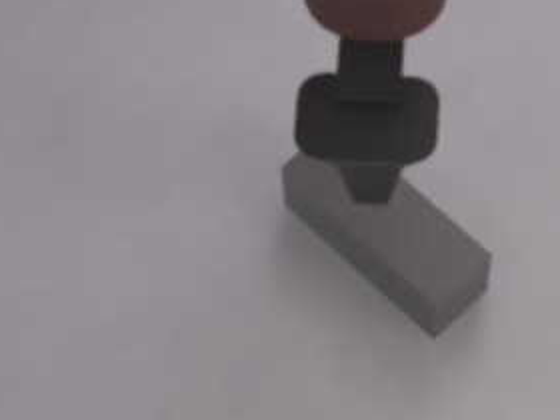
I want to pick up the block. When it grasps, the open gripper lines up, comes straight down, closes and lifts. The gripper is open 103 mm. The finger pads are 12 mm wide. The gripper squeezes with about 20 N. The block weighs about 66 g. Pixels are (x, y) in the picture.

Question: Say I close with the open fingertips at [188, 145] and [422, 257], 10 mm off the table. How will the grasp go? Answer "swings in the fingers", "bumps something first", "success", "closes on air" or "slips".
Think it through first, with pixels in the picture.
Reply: Way in: a finger hits the block at [419, 245].
Answer: bumps something first
